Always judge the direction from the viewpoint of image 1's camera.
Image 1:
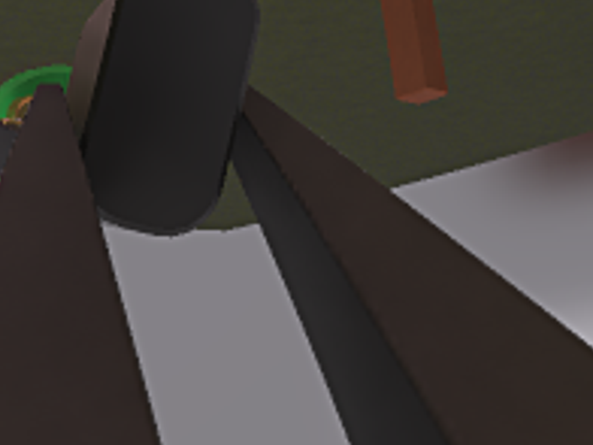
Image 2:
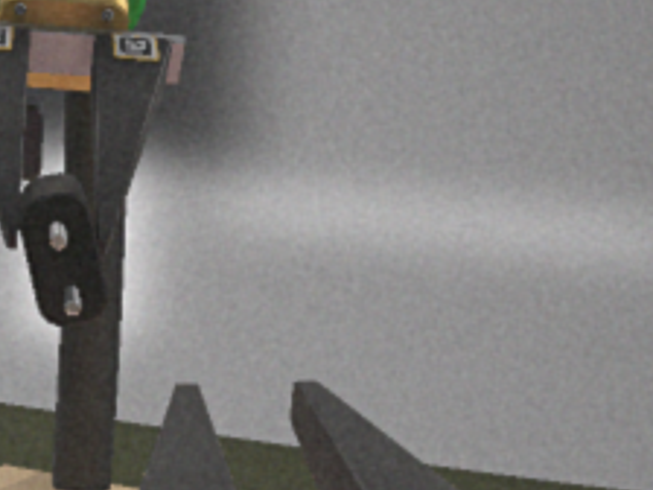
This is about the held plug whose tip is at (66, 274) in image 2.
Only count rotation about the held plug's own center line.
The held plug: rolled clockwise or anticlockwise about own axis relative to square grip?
clockwise
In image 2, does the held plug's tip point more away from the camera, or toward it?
toward
